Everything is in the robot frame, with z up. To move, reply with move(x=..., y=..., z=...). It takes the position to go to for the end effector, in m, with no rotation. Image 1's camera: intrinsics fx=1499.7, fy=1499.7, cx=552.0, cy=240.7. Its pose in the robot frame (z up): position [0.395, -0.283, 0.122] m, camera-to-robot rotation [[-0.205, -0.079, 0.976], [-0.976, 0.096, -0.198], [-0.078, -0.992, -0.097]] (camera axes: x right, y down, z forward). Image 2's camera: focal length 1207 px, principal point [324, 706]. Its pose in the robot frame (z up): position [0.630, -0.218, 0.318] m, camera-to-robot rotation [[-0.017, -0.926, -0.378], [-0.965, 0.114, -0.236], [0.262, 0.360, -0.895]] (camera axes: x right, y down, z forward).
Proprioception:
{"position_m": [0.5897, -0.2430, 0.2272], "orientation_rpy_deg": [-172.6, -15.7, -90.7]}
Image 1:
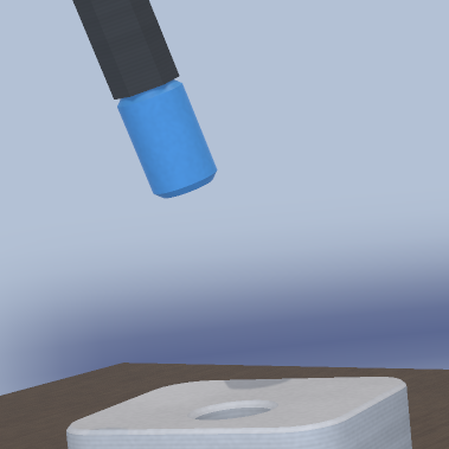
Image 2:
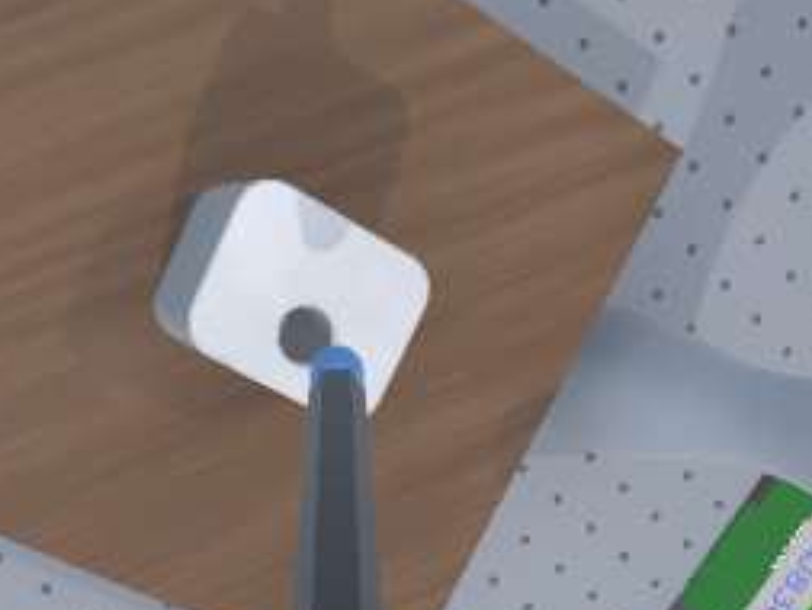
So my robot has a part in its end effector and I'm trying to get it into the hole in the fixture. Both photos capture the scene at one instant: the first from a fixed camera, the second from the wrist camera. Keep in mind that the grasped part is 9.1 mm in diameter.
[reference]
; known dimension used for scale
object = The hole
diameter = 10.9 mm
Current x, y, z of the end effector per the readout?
[0.5897, -0.2430, 0.2272]
